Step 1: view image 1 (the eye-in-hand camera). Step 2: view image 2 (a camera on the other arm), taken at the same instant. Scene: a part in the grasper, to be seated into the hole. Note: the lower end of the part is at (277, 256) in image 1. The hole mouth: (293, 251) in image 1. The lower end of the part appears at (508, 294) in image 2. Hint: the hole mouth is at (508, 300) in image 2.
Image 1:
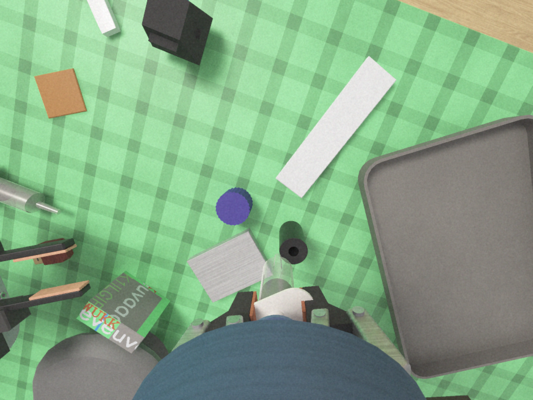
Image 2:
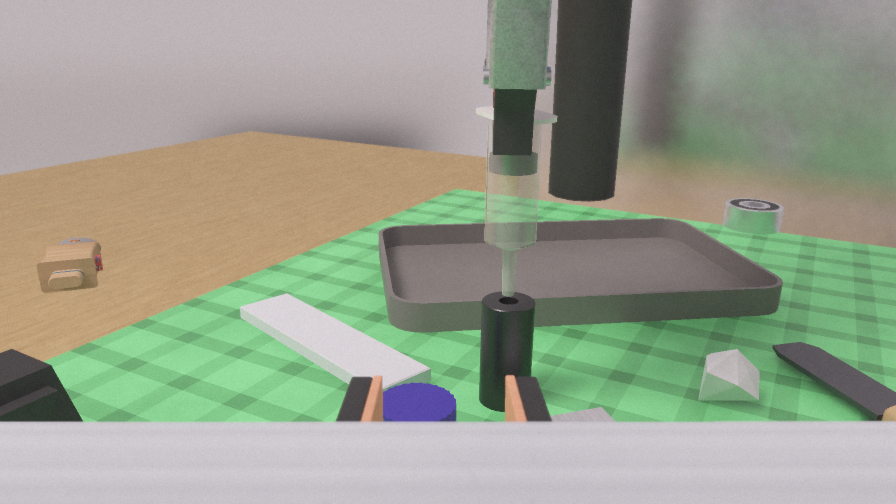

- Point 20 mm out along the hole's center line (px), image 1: (295, 263)
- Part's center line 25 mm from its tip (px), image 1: (277, 273)
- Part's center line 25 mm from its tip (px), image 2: (510, 230)
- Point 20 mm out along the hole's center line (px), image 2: (510, 252)
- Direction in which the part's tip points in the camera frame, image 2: [-0.01, 0.94, 0.33]
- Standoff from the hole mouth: 7.4 mm
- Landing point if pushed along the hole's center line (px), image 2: (507, 312)
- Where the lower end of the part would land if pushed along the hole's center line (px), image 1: (277, 251)
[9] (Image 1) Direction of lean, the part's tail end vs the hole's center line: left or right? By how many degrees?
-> 0°
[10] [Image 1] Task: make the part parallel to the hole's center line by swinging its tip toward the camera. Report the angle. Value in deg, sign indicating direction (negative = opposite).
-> 0
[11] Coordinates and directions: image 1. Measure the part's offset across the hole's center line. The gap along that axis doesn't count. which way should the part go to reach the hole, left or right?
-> right
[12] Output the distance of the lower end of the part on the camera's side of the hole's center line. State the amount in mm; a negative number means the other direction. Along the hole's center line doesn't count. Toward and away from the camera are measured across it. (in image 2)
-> 11.6
